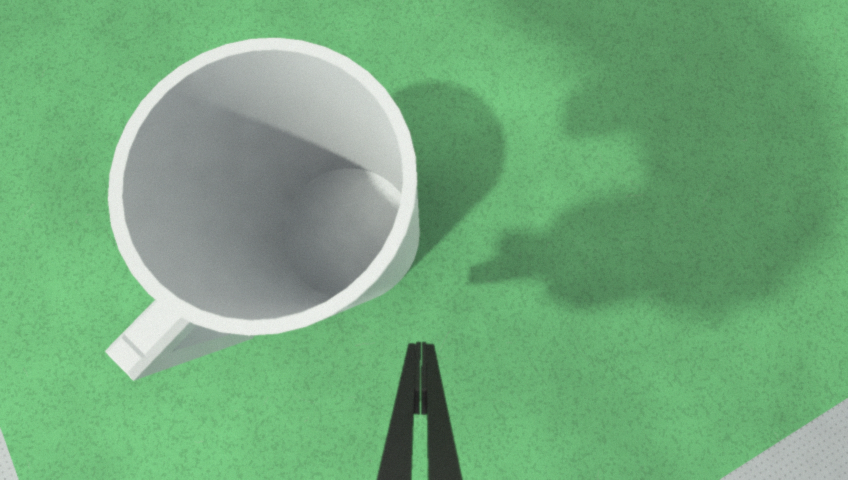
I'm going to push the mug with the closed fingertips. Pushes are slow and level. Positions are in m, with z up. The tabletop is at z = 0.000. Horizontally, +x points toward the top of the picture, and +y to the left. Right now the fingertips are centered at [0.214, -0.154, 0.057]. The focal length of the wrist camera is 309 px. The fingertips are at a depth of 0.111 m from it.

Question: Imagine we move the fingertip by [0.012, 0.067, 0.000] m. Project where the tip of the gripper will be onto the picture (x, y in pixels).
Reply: [236, 316]

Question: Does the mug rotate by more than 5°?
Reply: No

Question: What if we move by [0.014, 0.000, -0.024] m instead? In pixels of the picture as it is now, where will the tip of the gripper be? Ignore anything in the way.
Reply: [421, 305]

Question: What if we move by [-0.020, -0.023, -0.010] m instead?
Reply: [482, 398]

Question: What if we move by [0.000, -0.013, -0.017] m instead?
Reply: [452, 342]
